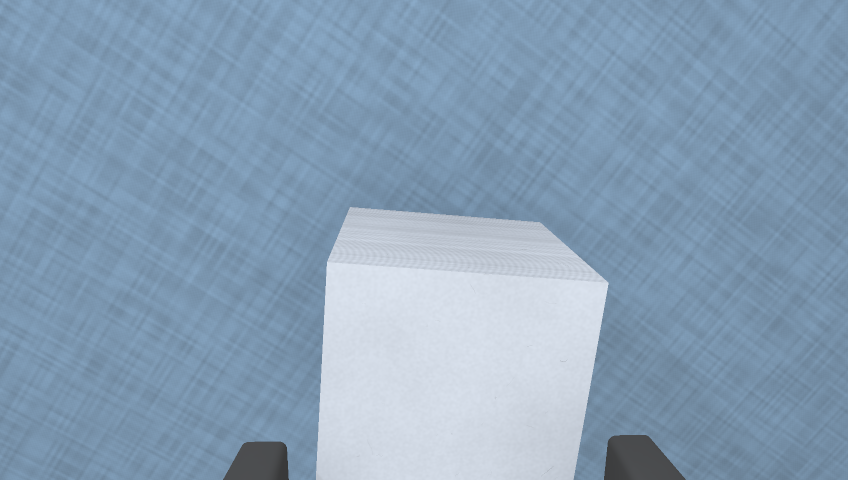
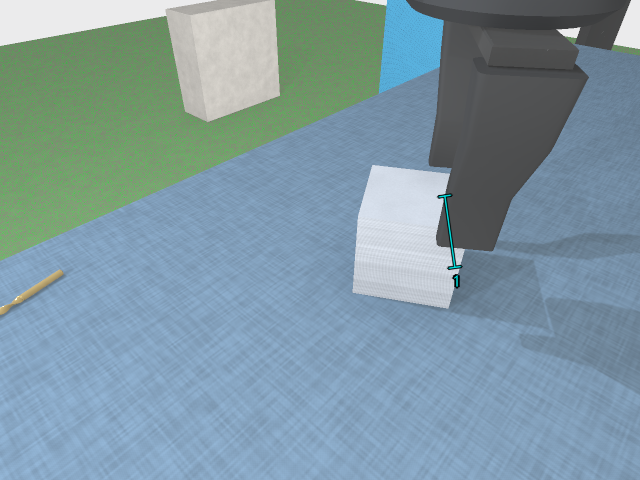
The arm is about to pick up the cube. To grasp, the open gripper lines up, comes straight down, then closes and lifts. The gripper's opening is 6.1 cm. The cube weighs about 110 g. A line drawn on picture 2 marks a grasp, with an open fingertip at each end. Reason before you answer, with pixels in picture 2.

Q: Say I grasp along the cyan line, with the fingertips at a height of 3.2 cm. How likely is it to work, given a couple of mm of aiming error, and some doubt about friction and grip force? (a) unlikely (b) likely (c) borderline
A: Open fingertips: [454, 267] and [444, 196]
Way in: clear.
The fingers overlap it by 1.8 cm from their tips.
Width at the pads: 5.0 cm
Once gripped, the pads press on it head-on.
Weight: about 110 g
Center of mass: [409, 234], 2.0 cm horizontally from the middle of where it's gripped
The pads can hold that.
Answer: b
